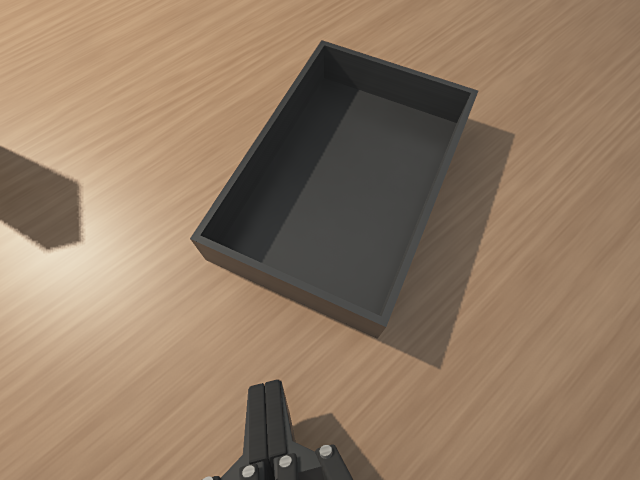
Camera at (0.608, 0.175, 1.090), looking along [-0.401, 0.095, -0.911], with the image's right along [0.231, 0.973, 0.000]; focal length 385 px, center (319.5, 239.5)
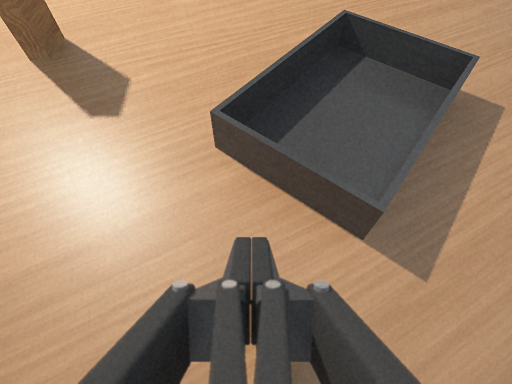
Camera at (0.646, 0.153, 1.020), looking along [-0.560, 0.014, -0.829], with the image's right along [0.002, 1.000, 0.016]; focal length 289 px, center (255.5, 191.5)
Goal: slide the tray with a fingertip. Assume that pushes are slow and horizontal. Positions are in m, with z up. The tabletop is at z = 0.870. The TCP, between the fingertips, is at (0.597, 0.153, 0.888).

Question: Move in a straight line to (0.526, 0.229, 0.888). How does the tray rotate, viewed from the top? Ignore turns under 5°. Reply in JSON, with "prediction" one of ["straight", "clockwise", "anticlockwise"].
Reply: {"prediction": "anticlockwise"}

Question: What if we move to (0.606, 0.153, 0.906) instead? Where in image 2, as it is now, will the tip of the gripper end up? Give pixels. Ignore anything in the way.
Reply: (251, 267)

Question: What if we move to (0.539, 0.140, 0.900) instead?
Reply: (229, 152)

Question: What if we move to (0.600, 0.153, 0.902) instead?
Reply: (251, 257)

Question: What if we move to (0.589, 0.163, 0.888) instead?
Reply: (272, 246)

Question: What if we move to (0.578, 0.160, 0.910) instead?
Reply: (268, 203)
